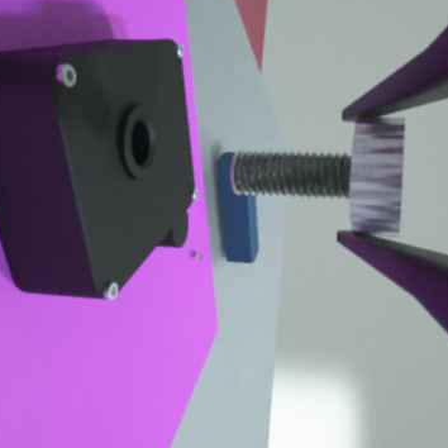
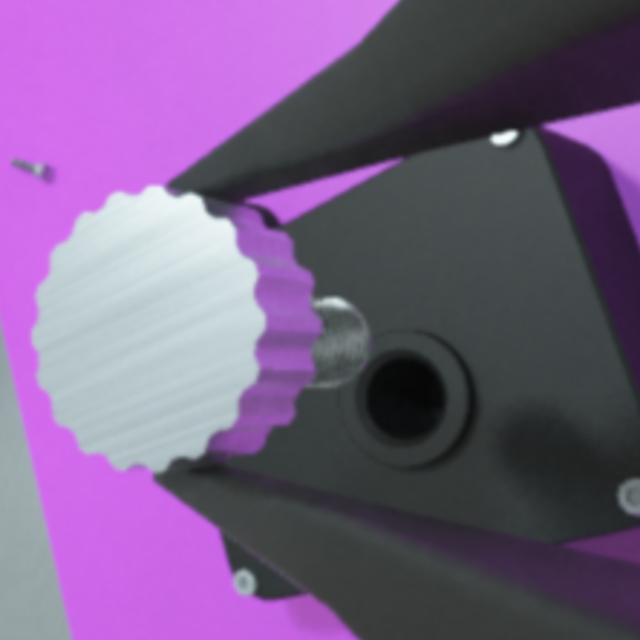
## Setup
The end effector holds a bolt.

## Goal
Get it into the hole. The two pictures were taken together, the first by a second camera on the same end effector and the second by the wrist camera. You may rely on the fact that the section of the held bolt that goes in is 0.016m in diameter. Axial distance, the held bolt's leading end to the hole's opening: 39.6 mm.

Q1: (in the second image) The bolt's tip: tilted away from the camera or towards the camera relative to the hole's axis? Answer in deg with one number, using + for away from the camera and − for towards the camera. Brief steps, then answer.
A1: Tip at [329, 343]
50 mm back along its center line: [163, 331]
If it were straight, that would be at [130, 331]
The difference has a component of 30.8 px towards the camera
At about 5.25 px/mm, that's 30.8 / 5.25 = 5.9 mm
Its tail end leans asin(5.9 / 50) = 7° that way, so its tip points away from the camera
=> 7
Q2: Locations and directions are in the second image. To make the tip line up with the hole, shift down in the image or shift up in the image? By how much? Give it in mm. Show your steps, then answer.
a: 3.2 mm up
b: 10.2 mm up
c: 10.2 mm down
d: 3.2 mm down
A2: Tip at [329, 343], hole at [399, 398]
Gap along the axis ≈ 39.6 mm
Pushed straight in, it lands at [440, 349]
Its miss has a component of 49.9 px up in the image
Scale that way ≈ 4.87 px/mm
Offset = 49.9 / 4.87 = 10.2 mm
=> c
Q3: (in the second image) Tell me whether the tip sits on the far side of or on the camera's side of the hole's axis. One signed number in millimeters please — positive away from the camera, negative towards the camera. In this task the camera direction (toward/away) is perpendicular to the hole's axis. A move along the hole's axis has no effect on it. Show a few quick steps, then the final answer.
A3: The second image: tip at [329, 343], hole at [399, 398]
The first image: tip at [238, 172], hole at [144, 142]
Let g be the gap along the axis, d the offset away from the second image's camera, and s the offset downward in the second image
s ≈ -10.3 mm
In the second image it looks 11.4 mm out along the axis: 0.49 g + 0.87 d + 0.04 s = 11.4
In the first image it looks 31.6 mm out along the axis: 0.9 g + 0.44 d + 0.03 s = 31.6
Solving: g = 39.8 mm, d = -8.8 mm
=> -8.8
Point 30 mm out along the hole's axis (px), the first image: [219, 144]
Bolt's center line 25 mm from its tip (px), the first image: [307, 174]
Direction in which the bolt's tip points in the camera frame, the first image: [-0.96, -0.05, 0.26]
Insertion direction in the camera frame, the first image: [-0.99, -0.04, 0.14]
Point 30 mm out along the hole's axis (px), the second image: [316, 399]
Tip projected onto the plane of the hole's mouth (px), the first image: [133, 169]
